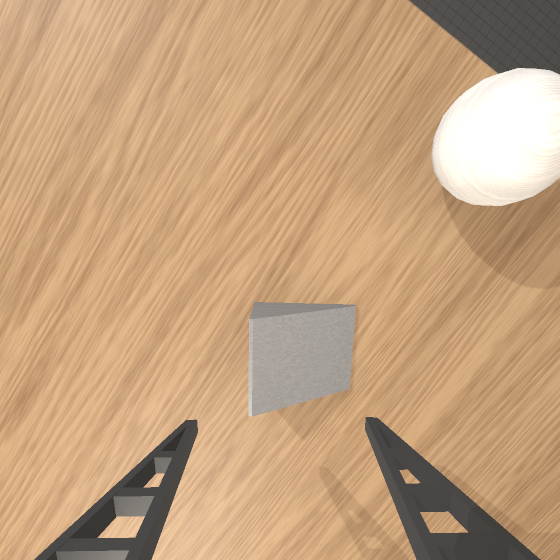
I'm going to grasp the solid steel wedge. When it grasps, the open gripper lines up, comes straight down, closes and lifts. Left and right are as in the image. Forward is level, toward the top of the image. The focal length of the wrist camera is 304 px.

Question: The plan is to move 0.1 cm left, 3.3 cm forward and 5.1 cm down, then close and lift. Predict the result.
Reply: It slips out of the fingers as they lift.
